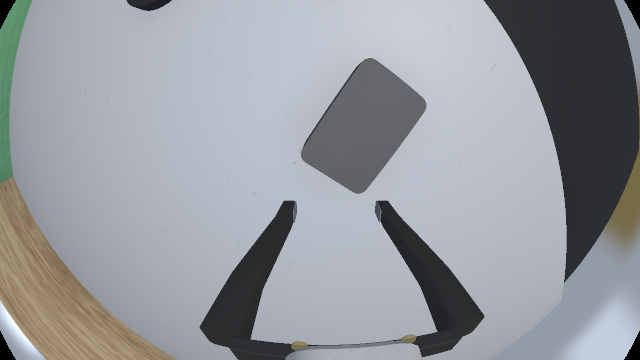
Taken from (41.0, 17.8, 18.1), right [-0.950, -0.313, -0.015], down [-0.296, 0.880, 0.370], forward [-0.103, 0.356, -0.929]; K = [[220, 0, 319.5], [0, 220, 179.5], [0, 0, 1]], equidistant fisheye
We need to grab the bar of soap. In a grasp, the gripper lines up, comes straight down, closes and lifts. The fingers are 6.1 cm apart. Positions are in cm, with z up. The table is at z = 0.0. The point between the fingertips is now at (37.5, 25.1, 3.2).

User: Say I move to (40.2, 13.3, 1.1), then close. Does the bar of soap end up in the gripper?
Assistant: No.

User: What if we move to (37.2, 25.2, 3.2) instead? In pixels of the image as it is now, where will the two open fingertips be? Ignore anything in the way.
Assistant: (300, 208) and (378, 208)

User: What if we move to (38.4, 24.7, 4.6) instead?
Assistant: (284, 206) and (370, 206)

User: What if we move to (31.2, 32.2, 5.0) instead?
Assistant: (341, 297) and (403, 292)

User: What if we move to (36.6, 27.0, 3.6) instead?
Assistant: (301, 230) and (377, 230)

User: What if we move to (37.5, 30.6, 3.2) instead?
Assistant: (281, 255) and (349, 256)

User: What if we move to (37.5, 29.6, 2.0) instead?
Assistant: (285, 240) and (352, 240)

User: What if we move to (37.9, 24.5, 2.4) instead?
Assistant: (295, 193) and (372, 193)
